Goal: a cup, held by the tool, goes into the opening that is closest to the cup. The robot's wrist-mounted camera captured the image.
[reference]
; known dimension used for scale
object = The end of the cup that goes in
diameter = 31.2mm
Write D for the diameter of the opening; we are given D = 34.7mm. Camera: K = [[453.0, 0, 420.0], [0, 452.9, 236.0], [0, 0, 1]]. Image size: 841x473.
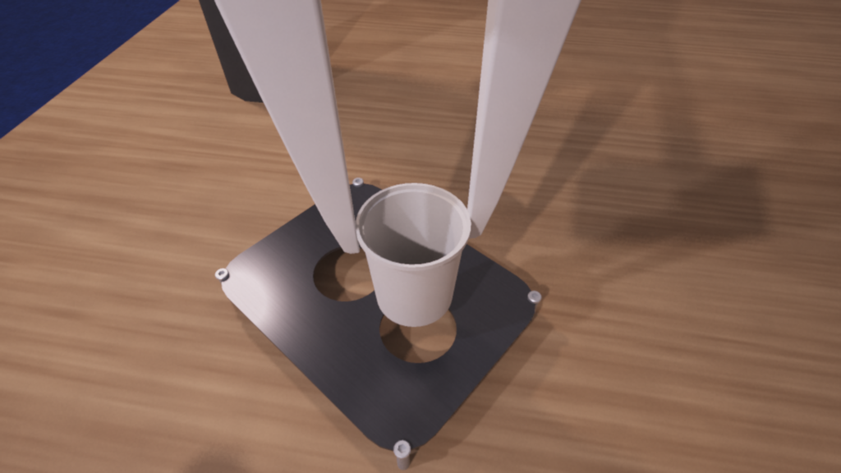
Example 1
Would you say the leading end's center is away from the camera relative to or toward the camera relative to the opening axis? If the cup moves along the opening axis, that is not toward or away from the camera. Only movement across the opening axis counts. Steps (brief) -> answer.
Leading end at (414, 293), opening at (418, 327)
Gap along the axis ≈ 23.6 mm
Pushed straight in, it lands at (415, 323)
Its miss has a component of 3.7 px away from the camera
Scale that way ≈ 1.95 px/mm
Offset = 3.7 / 1.95 = 1.9 mm
Final answer: away
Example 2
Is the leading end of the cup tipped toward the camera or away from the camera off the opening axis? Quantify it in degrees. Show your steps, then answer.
Leading end at (414, 293)
30 mm back along its center line: (413, 246)
If it were straight, that would be at (413, 246)
The difference has a component of 0.0 px toward the camera
At about 2.1 px/mm, that's 0.0 / 2.1 = 0.0 mm
Its back end leans asin(0.0 / 30) = 0° that way
Final answer: 0 degrees
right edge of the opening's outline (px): (456, 326)
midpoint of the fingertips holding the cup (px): (413, 242)
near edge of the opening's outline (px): (418, 362)
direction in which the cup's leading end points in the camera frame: [0.00, 0.66, 0.75]
